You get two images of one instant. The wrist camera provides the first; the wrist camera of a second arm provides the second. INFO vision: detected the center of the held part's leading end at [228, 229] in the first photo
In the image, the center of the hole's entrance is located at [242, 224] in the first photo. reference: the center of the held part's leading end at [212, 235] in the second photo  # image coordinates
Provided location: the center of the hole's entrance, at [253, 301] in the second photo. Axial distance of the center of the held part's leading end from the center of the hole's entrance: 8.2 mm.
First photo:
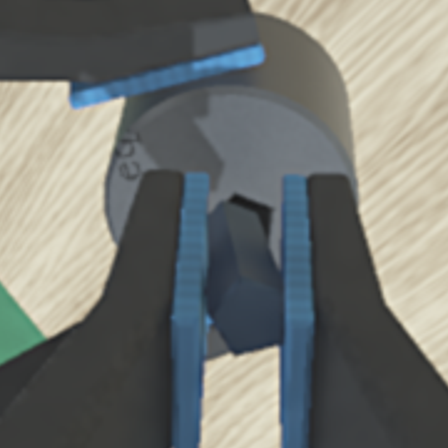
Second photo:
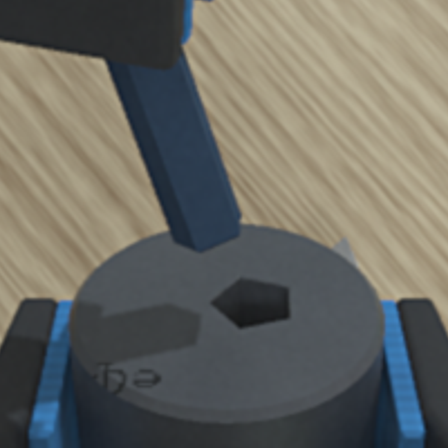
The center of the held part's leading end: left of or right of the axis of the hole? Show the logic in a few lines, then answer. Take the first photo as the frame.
Leading end at [228, 229], hole at [242, 224]
Gap along the axis ≈ 8.2 mm
Pushed straight in, it lands at [231, 196]
Its miss has a component of 13.0 px left
Scale that way ≈ 8.37 px/mm
Offset = 13.0 / 8.37 = 1.6 mm
=> Left
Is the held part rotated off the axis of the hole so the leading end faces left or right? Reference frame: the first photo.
Left
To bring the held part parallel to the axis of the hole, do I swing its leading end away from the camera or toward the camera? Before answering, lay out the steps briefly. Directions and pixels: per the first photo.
If it were straight, the held part would be seen about 29° from end-on
It's seen about 10° from end-on
Its rear end leans 29 - 10 = 19° toward the camera, so its leading end points away from the camera
=> Toward
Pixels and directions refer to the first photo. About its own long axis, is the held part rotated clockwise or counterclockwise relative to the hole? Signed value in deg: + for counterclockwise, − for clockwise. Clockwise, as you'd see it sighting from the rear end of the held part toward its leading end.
0
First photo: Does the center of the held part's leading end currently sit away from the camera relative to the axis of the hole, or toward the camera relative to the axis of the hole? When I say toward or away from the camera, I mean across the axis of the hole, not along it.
Toward
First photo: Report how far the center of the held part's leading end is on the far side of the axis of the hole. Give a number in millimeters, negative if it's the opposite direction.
-3.7
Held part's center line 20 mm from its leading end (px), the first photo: [237, 263]
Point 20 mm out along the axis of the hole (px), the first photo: [237, 314]
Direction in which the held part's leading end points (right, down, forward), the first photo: [-0.06, -0.11, 0.99]
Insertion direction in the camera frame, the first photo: [0.02, -0.43, 0.90]
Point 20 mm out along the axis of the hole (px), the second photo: [256, 122]
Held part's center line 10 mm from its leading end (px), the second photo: [177, 140]
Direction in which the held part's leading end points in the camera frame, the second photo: [0.31, 0.84, 0.45]
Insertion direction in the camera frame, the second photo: [0.00, 0.80, 0.60]
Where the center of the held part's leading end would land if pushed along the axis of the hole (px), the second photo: [212, 304]
